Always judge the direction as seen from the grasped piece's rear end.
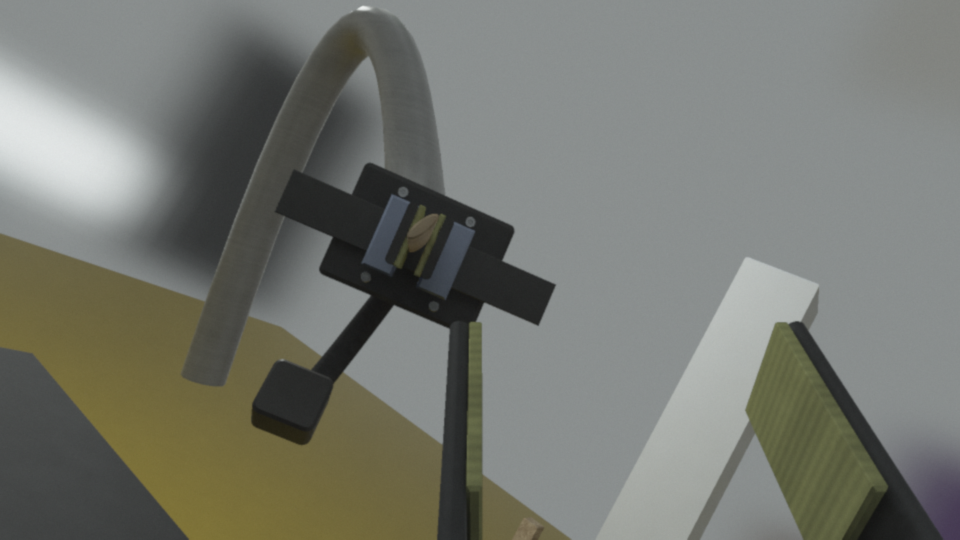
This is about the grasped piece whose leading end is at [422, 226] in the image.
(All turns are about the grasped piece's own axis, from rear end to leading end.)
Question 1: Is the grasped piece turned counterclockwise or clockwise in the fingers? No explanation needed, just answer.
counterclockwise

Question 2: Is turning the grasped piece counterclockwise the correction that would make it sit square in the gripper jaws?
no
